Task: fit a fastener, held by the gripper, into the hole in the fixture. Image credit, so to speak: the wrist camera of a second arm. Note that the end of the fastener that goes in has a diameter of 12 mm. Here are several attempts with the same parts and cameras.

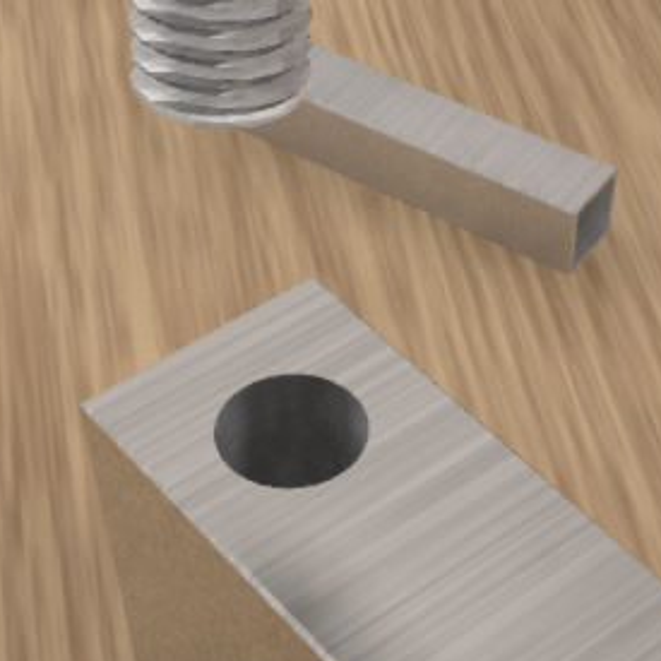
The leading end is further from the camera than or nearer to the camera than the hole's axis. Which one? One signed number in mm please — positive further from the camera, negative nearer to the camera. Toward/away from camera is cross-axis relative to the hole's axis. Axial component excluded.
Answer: 4
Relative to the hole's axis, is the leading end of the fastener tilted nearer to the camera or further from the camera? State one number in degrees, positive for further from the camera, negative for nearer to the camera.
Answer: -9
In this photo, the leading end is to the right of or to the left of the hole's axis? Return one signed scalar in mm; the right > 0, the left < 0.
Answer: -3
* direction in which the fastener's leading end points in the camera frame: [-0.04, 0.71, 0.70]

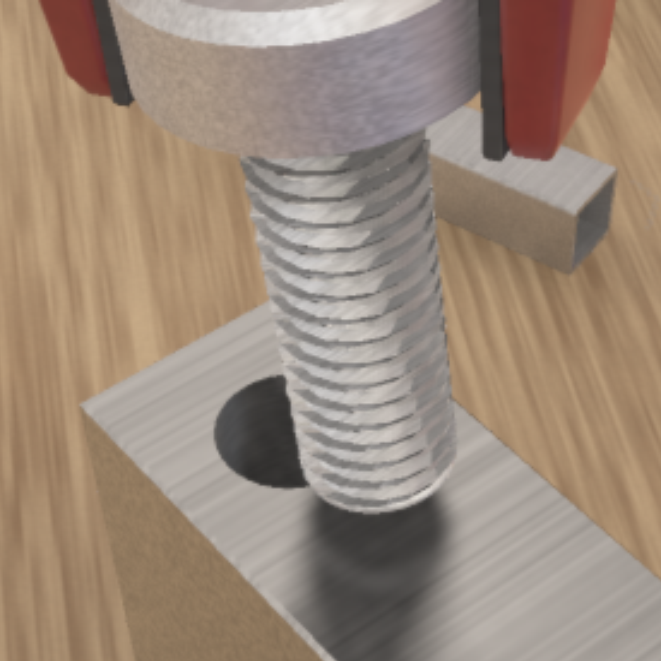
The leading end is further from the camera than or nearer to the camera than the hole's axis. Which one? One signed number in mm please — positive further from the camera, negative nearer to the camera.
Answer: -7
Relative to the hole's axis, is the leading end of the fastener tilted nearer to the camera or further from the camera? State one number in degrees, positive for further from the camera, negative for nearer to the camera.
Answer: -3
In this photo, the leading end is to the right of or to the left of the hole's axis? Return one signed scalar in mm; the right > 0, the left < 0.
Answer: 7
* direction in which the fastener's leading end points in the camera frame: [0.11, 0.63, 0.77]

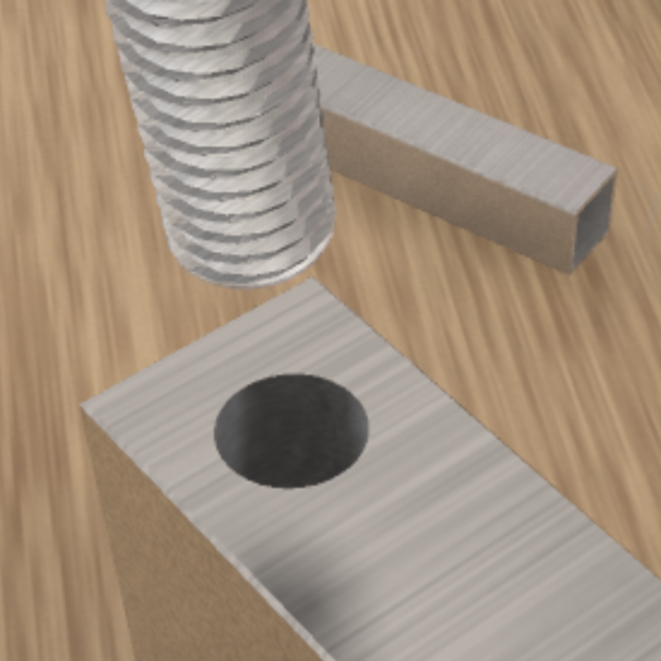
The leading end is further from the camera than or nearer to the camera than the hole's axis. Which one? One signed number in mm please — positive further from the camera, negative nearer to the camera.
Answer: 0
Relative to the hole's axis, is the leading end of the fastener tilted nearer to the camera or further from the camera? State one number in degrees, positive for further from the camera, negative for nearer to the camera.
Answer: 6
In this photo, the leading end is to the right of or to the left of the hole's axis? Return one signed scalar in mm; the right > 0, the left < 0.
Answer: -2
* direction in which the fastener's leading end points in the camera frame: [0.08, 0.51, 0.86]

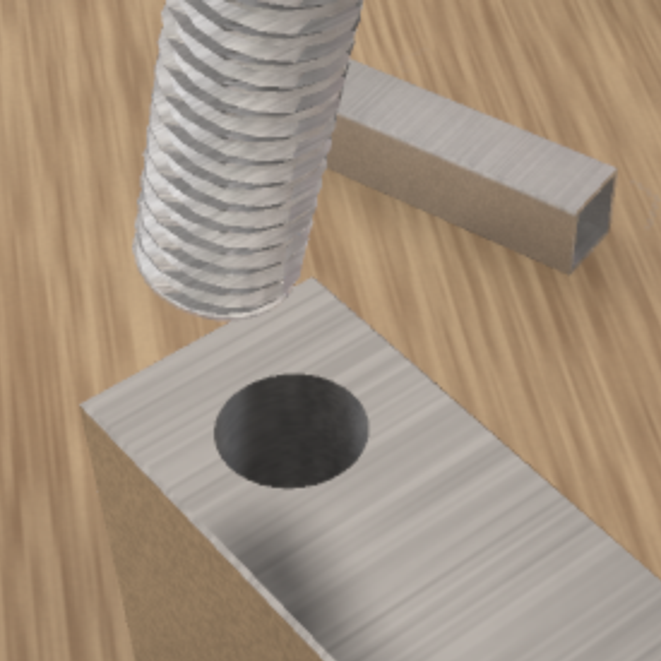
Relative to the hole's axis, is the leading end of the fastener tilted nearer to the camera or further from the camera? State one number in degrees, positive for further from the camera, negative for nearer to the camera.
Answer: 5
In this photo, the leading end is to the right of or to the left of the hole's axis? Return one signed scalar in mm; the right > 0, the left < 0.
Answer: -4
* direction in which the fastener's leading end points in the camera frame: [-0.20, 0.53, 0.82]

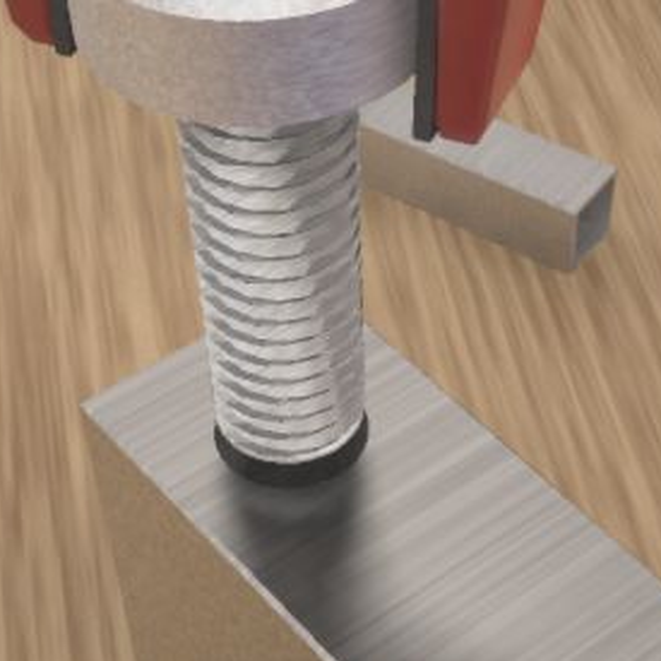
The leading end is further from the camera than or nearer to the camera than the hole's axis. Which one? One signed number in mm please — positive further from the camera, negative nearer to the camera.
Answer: 0
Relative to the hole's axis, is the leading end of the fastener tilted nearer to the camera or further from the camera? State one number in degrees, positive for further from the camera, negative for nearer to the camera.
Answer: 0
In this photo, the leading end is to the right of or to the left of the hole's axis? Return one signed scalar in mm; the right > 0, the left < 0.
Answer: 0
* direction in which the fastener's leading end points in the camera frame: [0.02, 0.60, 0.80]
